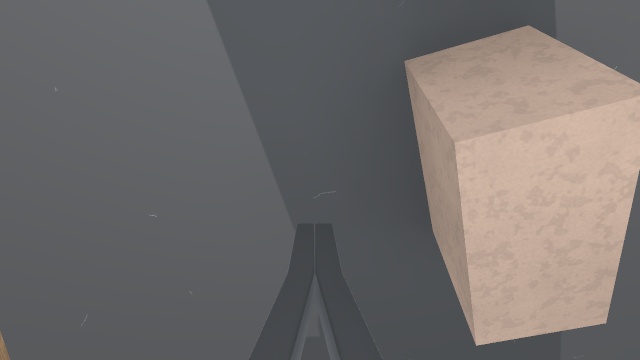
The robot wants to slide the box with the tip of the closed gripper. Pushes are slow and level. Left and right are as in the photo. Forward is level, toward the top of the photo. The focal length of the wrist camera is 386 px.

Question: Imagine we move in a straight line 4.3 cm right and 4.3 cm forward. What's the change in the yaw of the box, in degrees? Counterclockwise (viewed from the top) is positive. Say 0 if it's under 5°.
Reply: -28

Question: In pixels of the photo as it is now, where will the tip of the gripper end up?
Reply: (467, 124)

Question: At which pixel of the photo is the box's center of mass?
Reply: (502, 188)
